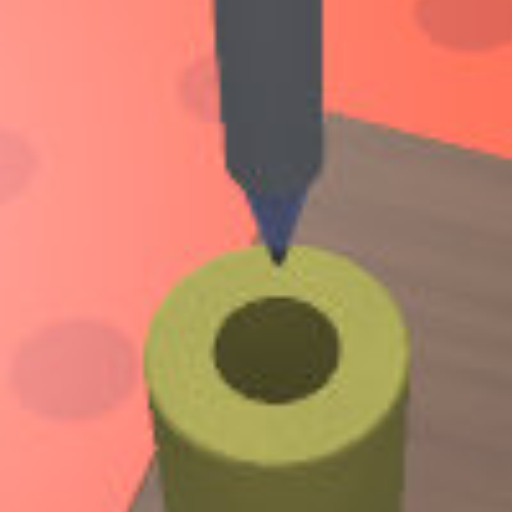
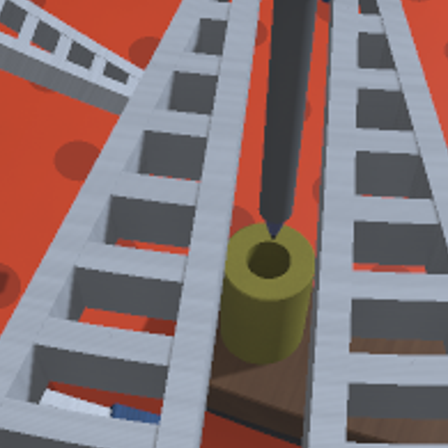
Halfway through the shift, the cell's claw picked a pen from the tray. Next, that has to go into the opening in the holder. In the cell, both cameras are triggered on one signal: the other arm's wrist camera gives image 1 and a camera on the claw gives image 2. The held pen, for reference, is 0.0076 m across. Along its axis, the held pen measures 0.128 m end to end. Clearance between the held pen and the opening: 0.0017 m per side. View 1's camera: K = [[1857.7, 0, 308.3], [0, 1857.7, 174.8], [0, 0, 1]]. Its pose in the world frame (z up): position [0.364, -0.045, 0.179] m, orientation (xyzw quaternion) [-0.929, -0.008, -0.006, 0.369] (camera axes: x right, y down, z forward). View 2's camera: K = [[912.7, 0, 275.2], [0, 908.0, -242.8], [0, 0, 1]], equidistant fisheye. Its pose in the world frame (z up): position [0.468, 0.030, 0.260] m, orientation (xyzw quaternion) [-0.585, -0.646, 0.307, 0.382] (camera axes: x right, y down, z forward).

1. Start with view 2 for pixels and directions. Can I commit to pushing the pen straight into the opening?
Yes. It's lined up and straight, so guide it straight in.
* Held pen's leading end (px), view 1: [278, 263]
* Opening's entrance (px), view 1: [276, 349]
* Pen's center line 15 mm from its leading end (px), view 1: [273, 146]
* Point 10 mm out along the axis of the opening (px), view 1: [273, 282]
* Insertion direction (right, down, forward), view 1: [0.01, 0.62, 0.78]
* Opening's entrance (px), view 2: [268, 259]
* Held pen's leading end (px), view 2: [273, 238]
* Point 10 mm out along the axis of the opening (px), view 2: [270, 240]
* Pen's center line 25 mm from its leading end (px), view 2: [278, 182]
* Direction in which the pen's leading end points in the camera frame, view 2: [-0.05, 0.87, 0.50]
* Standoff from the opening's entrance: 11.9 mm
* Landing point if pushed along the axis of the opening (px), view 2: [270, 261]
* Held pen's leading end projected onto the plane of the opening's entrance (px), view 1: [282, 343]
